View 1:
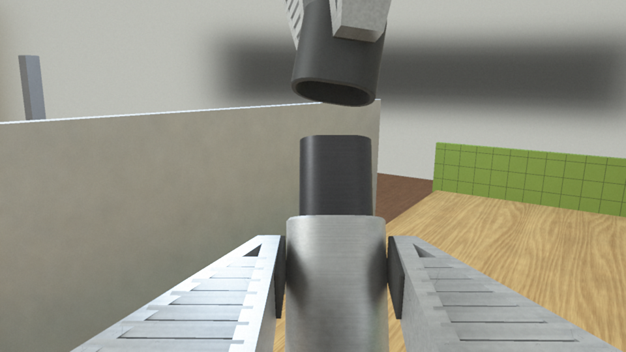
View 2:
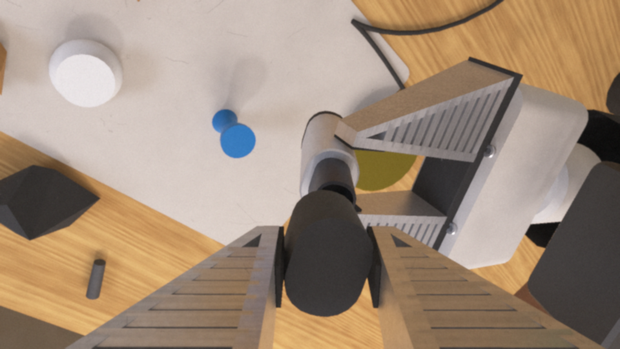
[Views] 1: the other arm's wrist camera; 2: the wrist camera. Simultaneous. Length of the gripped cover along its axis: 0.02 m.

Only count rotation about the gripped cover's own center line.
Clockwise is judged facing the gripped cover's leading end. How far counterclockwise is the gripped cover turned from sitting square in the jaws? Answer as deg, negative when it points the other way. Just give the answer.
17

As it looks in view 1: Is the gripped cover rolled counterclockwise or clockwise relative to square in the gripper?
counterclockwise

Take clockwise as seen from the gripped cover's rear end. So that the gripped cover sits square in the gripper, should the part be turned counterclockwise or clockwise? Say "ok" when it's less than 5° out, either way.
counterclockwise
